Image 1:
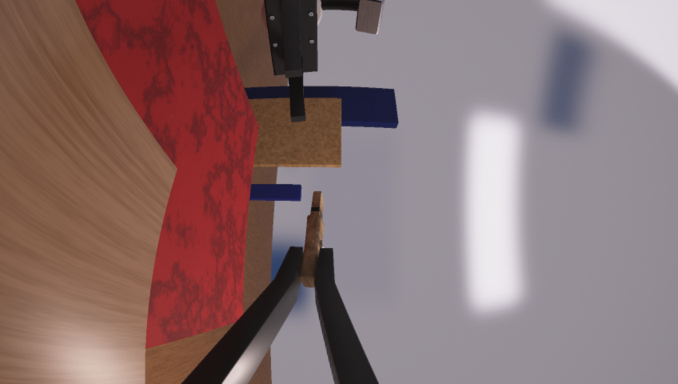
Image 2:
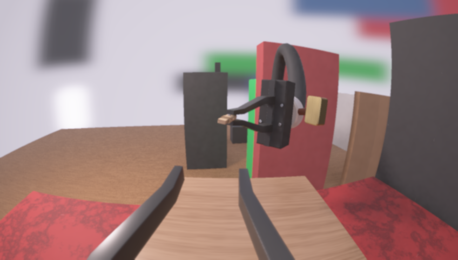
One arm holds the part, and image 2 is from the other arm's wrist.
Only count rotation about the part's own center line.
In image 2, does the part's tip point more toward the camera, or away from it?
toward
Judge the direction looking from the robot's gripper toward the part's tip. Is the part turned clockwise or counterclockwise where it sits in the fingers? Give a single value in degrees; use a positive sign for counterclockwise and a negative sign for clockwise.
+7
